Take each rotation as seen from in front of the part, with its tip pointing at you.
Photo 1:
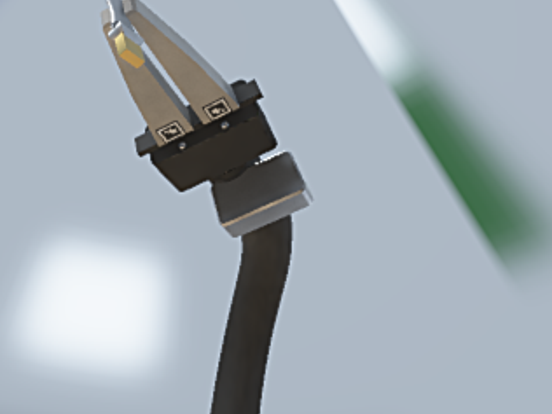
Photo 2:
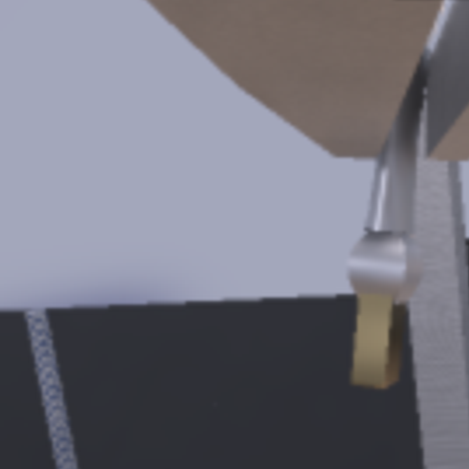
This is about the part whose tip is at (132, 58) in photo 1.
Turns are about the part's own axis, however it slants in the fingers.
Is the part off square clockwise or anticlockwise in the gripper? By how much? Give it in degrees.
Anticlockwise, 16°

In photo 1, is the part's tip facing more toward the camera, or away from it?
Toward
